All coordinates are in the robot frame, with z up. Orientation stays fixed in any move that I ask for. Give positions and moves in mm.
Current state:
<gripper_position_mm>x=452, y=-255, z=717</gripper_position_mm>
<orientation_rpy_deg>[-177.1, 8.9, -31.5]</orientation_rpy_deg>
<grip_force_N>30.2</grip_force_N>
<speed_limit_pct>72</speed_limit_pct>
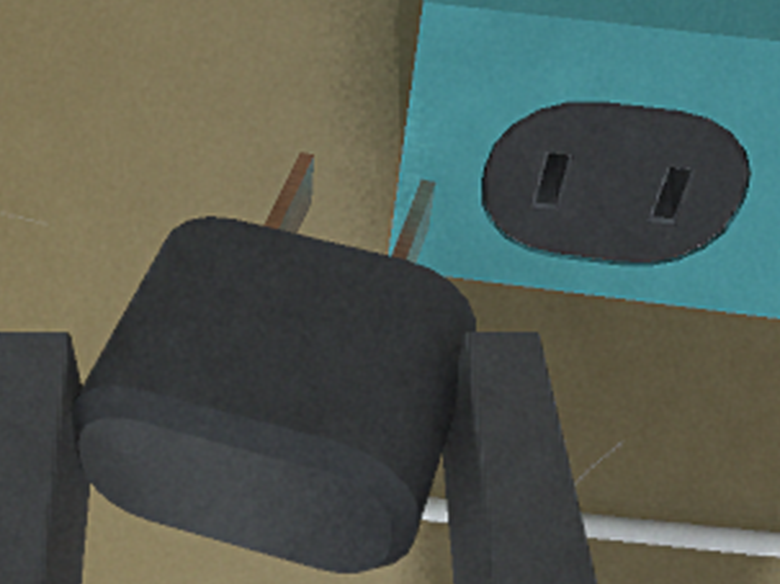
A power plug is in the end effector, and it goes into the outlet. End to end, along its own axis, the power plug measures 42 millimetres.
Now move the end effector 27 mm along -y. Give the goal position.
x=452, y=-282, z=717

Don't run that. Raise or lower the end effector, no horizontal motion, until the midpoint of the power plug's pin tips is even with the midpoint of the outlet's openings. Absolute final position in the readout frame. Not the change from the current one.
x=452, y=-255, z=709
